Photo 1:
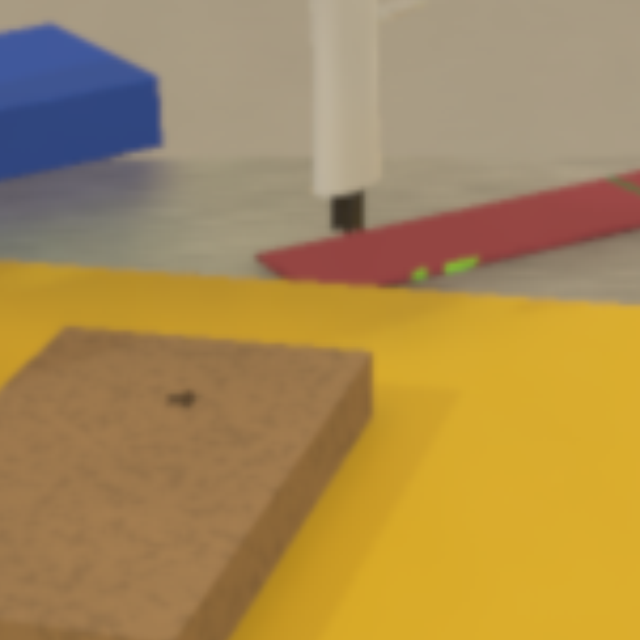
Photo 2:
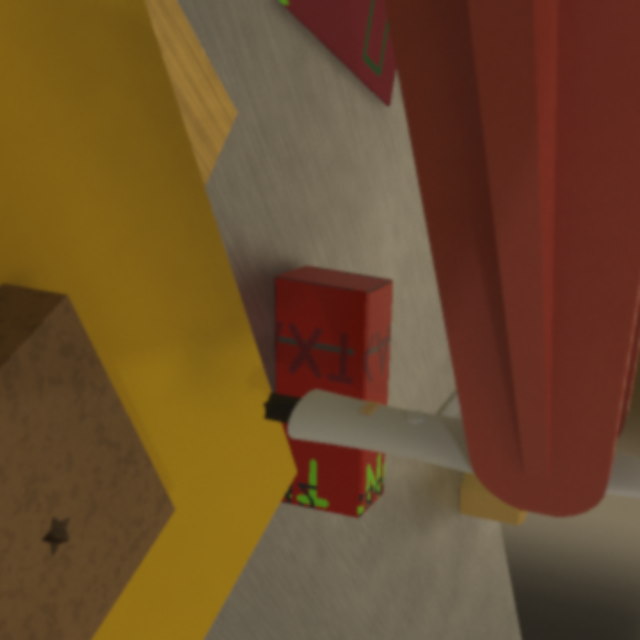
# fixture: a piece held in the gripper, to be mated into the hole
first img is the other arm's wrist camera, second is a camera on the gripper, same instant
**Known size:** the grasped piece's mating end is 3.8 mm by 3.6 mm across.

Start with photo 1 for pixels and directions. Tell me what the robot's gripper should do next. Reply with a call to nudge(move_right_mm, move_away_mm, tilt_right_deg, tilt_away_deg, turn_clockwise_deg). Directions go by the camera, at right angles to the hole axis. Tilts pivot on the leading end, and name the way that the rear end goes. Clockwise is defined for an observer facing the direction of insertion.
nudge(-18.3, -26.4, 0, 0, -21)
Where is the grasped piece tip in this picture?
[348, 228]
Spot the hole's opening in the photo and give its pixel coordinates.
[183, 399]
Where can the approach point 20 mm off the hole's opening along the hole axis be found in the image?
[172, 214]
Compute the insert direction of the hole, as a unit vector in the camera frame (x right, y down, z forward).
[0.08, 0.88, 0.47]
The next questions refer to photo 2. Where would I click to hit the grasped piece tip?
[268, 406]
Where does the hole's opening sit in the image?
[57, 533]
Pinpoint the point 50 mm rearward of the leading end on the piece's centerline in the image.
[633, 476]
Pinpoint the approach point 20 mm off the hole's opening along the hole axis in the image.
[226, 571]
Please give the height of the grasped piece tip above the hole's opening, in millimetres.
8.1 mm
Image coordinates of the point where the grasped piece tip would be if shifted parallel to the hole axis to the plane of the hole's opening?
[214, 395]
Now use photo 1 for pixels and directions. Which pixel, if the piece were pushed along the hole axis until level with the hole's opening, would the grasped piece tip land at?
[349, 296]
